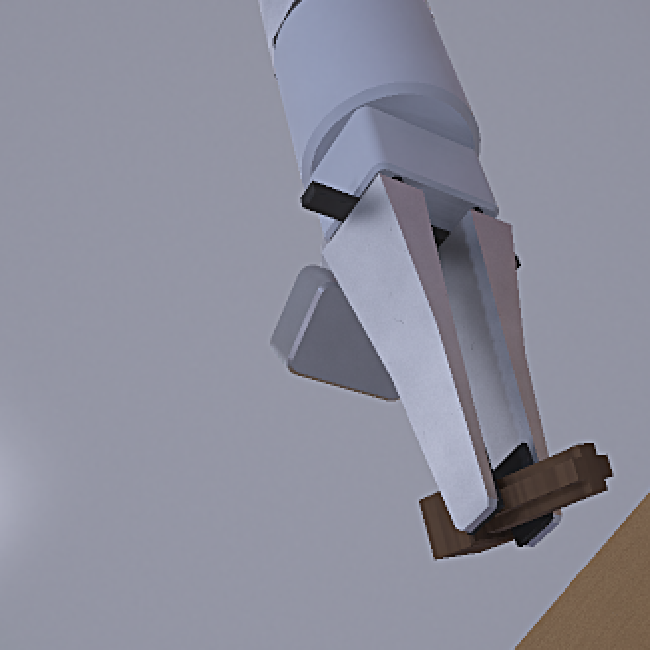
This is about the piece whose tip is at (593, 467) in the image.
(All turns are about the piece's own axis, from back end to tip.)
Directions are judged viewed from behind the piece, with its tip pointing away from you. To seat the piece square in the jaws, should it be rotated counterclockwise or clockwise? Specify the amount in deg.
counterclockwise, 17.4 degrees
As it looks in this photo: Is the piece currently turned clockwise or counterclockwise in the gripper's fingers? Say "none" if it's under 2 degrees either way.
counterclockwise
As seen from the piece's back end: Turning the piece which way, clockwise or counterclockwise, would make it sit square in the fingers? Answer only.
counterclockwise
